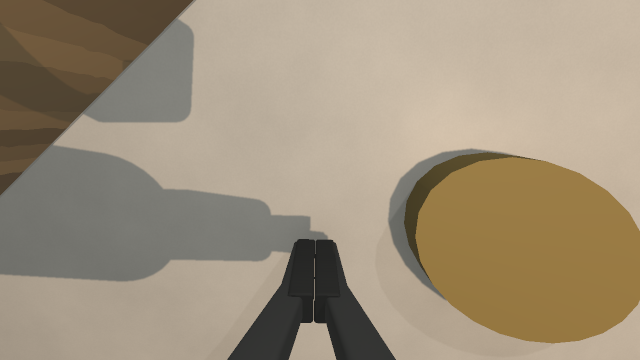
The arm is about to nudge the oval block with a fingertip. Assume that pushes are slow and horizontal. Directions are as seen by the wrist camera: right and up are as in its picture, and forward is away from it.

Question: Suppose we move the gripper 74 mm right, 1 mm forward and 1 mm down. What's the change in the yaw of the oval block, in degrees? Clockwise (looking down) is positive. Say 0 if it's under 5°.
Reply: 0

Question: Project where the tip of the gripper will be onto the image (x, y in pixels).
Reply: (463, 251)

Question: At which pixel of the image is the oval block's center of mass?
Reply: (522, 253)

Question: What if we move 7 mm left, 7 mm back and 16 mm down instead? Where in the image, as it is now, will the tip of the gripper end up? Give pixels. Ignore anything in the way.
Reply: (300, 289)

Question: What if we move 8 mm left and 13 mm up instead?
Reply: (298, 223)
